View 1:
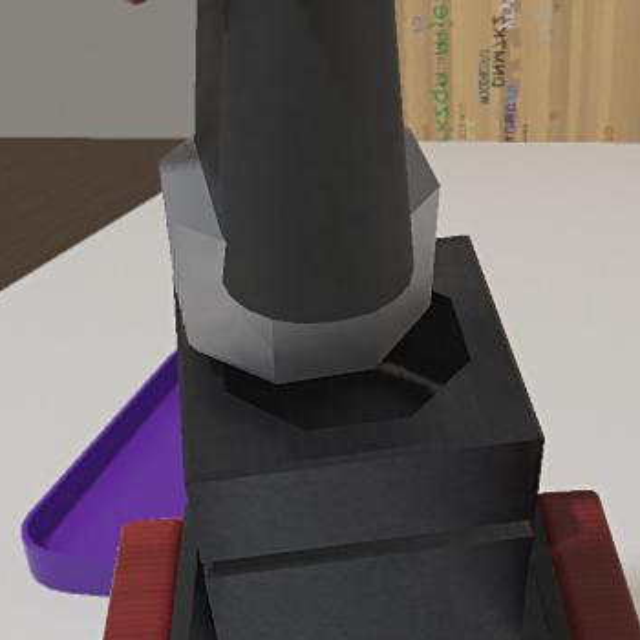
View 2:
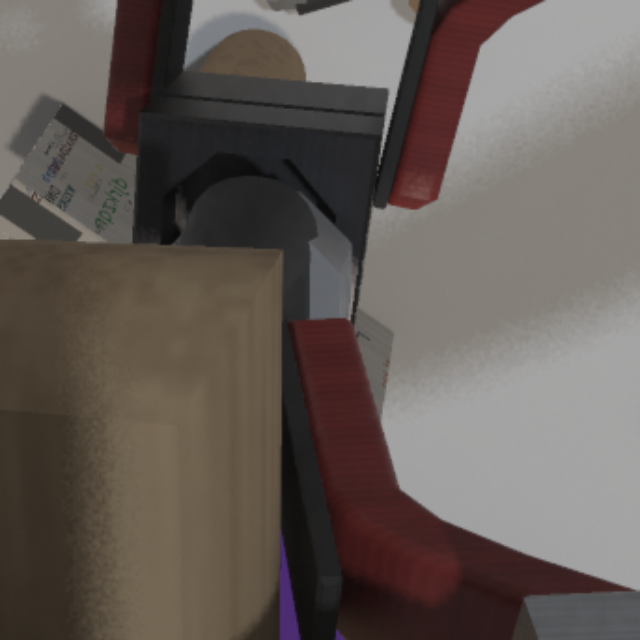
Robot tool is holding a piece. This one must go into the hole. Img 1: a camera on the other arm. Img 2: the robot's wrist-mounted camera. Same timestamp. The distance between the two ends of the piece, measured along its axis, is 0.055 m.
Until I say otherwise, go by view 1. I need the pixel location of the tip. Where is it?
x=300, y=302

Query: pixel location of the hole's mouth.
x=341, y=342

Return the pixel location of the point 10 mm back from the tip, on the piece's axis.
x=296, y=171

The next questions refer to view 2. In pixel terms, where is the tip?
x=264, y=272

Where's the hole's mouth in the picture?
x=245, y=239

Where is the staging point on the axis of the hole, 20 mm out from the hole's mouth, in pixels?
x=209, y=315

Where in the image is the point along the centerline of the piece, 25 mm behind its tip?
x=206, y=370

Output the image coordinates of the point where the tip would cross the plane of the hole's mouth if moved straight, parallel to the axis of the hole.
x=267, y=264

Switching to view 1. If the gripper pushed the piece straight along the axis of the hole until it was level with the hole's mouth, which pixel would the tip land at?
x=302, y=326

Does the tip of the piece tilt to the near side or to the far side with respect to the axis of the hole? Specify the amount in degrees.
1 degree to the far side

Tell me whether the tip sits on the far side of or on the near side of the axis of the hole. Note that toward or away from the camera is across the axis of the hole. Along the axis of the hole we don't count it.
Far side

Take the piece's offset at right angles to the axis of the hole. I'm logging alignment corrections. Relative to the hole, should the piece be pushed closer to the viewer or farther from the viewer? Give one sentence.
It should be pushed closer to the viewer.

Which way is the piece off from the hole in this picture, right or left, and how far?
Left, 3 mm

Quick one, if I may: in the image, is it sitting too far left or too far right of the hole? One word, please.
left

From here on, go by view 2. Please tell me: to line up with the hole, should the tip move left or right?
Left

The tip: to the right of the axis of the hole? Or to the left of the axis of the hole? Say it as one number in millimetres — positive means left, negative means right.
-3
